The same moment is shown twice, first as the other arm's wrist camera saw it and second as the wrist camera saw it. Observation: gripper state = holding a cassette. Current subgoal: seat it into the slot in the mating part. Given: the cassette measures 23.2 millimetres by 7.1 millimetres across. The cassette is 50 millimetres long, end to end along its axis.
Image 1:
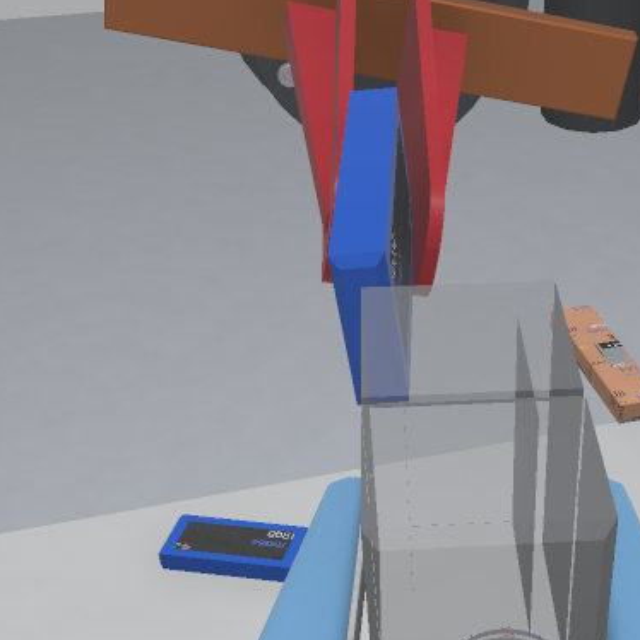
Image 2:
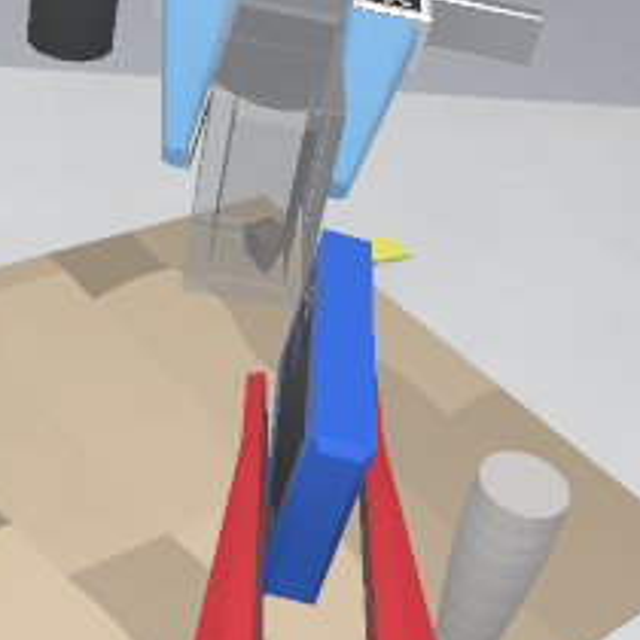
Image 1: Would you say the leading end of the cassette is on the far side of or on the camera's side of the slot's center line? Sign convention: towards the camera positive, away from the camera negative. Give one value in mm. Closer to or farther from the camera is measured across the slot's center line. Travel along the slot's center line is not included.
-0.7
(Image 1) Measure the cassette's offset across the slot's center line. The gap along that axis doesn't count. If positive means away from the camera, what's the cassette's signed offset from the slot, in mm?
+0.7 mm
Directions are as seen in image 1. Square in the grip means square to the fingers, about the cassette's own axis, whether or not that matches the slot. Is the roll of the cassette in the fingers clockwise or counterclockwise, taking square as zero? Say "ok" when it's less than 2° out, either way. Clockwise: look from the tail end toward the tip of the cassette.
clockwise
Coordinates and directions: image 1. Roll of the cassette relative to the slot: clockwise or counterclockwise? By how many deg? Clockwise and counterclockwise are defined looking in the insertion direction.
clockwise, 5.1°
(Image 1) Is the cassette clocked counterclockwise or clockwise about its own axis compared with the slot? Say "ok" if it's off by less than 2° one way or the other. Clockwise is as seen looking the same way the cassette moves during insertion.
clockwise
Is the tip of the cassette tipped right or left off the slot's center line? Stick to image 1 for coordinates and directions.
left
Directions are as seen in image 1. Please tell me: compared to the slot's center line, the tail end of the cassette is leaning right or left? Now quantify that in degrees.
right, 3.1°
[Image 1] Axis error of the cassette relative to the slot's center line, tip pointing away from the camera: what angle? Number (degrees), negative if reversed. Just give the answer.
3.9
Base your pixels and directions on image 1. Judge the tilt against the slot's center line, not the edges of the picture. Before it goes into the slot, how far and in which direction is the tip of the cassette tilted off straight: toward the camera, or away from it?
3.9° away from the camera
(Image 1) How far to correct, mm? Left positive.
-10.1 mm
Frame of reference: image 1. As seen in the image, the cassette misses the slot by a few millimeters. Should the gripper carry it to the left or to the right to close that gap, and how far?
To the right, 10.1 mm
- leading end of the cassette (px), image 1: (370,338)
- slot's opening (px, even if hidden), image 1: (459,425)
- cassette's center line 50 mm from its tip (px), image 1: (384,157)
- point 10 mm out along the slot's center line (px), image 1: (454,377)
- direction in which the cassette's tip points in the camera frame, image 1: [0.02, 0.69, -0.72]
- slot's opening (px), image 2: (259,207)
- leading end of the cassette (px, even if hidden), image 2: (324,299)
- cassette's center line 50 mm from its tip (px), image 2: (313,528)
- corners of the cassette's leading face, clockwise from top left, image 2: (329,234), (360,243), (318,361), (289,353)
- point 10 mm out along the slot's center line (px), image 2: (258,240)
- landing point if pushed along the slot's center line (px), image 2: (322,222)
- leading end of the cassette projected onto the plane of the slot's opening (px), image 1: (371,435)
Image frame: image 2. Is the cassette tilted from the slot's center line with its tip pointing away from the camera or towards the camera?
away
